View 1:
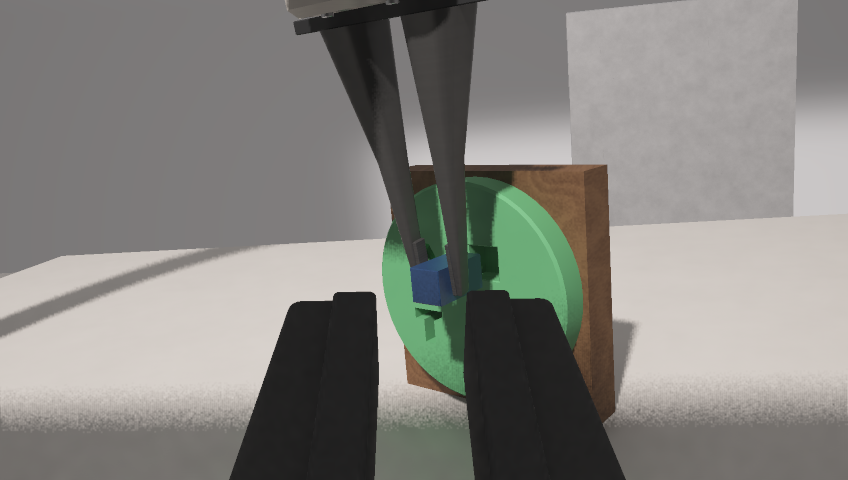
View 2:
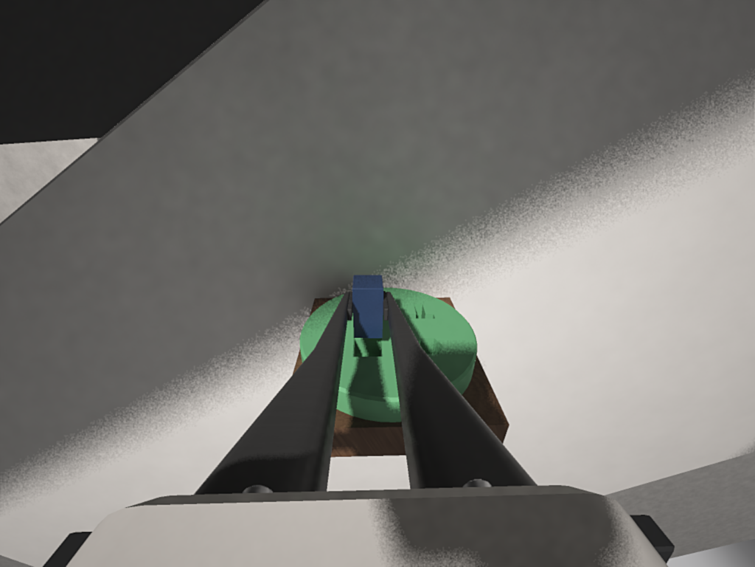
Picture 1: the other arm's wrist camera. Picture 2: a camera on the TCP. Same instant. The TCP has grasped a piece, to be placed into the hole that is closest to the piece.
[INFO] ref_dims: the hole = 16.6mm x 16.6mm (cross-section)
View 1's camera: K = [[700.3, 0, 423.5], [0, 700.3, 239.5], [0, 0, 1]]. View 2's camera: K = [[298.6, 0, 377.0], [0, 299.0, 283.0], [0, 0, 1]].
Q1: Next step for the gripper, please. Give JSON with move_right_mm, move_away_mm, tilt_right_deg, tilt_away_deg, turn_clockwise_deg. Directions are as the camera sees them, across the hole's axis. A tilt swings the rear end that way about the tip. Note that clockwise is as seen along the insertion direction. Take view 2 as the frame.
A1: {"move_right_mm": -0.1, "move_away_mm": 0.3, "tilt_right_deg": 0, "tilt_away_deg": -1, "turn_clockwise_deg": 0}
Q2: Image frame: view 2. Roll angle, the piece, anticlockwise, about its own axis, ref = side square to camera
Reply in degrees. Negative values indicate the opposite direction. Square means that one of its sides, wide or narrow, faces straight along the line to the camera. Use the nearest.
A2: 0
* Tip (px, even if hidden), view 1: (467, 268)
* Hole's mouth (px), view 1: (483, 263)
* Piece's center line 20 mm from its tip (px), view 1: (441, 280)
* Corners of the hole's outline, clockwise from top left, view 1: (468, 245), (496, 247), (499, 281), (470, 278)
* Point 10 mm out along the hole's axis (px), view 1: (471, 268)
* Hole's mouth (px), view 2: (367, 346)
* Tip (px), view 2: (367, 329)
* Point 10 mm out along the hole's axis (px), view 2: (367, 333)
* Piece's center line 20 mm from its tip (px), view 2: (367, 300)
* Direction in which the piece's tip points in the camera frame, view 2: [-0.01, 0.88, 0.47]
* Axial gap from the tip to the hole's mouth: 1.26 cm
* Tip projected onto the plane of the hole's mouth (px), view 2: (368, 346)
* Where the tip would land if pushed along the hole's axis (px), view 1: (483, 262)
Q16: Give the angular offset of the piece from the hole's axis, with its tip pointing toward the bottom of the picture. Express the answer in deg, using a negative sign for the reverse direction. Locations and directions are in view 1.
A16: 0
